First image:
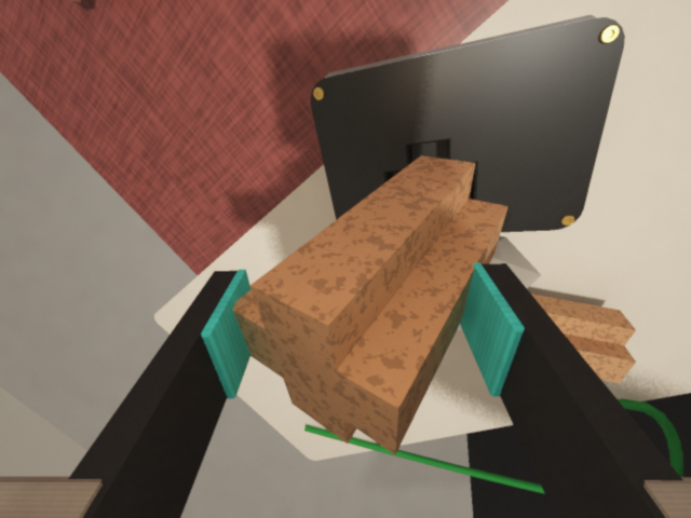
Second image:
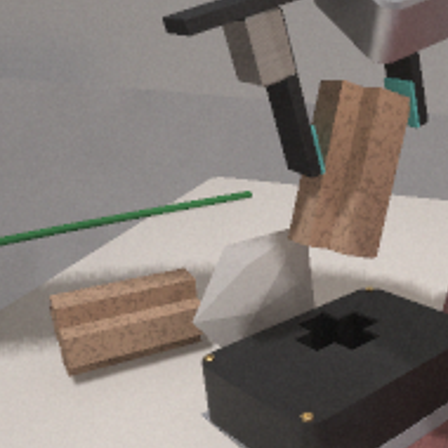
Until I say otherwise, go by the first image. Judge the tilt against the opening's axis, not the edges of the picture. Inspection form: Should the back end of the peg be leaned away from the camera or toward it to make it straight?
The back end should be leaned 2° toward the camera.

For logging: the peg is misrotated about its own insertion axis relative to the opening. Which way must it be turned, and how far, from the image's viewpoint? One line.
counterclockwise 8 degrees

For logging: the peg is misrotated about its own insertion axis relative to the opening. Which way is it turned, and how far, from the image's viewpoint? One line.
clockwise 8 degrees

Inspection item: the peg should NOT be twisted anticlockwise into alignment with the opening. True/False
False

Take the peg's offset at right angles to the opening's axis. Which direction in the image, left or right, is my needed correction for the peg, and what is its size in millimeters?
Left, 4.4 mm

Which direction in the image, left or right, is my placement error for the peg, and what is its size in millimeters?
Right, 4.4 mm

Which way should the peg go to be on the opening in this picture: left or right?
left

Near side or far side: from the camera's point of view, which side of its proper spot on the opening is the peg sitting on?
Near side

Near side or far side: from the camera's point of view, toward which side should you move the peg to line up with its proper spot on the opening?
Far side

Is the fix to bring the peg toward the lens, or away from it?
Away from the lens, 6.3 mm.

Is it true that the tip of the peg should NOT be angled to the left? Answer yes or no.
no

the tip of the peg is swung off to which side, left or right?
right
